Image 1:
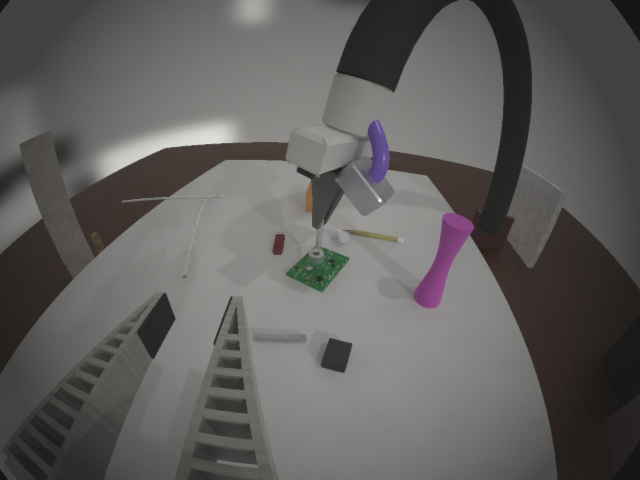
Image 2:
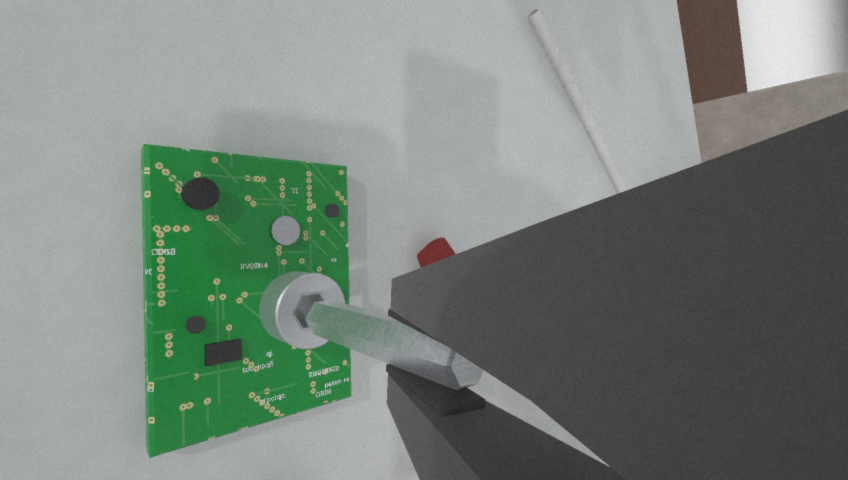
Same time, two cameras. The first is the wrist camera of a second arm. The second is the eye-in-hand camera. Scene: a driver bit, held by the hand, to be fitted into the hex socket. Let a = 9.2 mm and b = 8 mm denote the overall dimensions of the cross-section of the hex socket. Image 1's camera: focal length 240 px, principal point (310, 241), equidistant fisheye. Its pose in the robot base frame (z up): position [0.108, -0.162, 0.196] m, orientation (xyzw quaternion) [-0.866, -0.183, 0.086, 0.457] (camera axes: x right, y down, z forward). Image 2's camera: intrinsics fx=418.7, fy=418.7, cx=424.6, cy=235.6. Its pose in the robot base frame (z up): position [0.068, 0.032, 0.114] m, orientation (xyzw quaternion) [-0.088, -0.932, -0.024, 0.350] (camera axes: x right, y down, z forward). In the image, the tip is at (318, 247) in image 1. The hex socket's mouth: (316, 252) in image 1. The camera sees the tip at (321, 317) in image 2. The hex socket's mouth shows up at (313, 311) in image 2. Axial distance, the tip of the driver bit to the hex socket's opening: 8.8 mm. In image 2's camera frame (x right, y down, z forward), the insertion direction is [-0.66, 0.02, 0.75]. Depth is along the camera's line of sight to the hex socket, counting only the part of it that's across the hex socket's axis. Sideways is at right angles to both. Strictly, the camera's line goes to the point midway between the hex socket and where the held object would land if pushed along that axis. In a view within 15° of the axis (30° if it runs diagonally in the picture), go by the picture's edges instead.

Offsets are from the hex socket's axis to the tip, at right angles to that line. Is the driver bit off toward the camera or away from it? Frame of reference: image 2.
toward
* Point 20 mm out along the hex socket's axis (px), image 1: (316, 239)
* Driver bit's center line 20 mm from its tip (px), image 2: (366, 330)
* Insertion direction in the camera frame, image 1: [-0.02, 0.82, 0.57]
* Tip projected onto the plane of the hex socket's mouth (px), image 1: (317, 253)
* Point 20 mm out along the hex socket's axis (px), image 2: (356, 322)
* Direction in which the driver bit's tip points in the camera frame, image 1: [-0.05, 0.80, 0.59]
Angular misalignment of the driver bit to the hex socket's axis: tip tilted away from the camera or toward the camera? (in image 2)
Away
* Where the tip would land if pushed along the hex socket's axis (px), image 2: (304, 312)
